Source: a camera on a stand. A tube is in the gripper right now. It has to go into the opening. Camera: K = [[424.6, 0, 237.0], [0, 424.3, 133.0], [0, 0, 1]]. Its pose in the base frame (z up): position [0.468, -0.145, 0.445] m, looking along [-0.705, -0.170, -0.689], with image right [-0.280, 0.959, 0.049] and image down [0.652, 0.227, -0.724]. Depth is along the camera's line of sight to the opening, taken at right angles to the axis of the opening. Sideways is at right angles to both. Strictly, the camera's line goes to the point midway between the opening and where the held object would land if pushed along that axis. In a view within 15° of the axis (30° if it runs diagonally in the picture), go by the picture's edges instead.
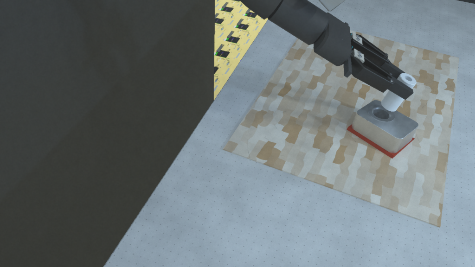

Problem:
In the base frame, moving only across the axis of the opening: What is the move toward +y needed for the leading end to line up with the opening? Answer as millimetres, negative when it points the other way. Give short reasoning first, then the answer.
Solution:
Move to the right ≈ -5.6 mm, along [0.19, 0.98, -0.02]
Move further from the camera ≈ -4.0 mm, along [-0.98, 0.19, -0.07]
y: -5.6 × 0.98 + -4.0 × 0.19 = -6.2 mm
=> -6.2
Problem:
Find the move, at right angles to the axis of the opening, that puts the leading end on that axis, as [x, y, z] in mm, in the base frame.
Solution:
[2.9, -6.2, 0.4]
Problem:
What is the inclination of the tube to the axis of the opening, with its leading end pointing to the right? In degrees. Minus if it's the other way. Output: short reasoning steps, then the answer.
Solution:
Leading end at (388, 105)
50 mm back along its center line: (407, 80)
If it were straight, that would be at (400, 77)
The difference has a component of 7.2 px to the right
At about 0.73 px/mm, that's 7.2 / 0.73 = 9.9 mm
Its rear end leans asin(9.9 / 50) = 11° that way, so its leading end points to the left
=> -11
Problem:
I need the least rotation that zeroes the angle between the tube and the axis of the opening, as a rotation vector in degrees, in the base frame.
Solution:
[11, -1, 1]
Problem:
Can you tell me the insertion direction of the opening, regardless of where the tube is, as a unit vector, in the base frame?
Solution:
[0.06, -0.04, -1.00]
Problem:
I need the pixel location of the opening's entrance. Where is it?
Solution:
(381, 113)
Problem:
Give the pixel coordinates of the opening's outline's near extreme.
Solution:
(379, 117)
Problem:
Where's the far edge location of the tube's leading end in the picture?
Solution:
(390, 101)
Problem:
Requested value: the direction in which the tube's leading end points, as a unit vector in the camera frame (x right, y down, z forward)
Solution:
[-0.28, 0.67, 0.68]
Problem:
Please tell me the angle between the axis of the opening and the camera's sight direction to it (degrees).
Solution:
57°
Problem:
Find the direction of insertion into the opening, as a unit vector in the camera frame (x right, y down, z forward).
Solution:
[-0.10, 0.75, 0.65]
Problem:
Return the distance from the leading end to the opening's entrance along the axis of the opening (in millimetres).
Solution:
14.1 mm
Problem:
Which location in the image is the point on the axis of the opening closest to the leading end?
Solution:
(384, 105)
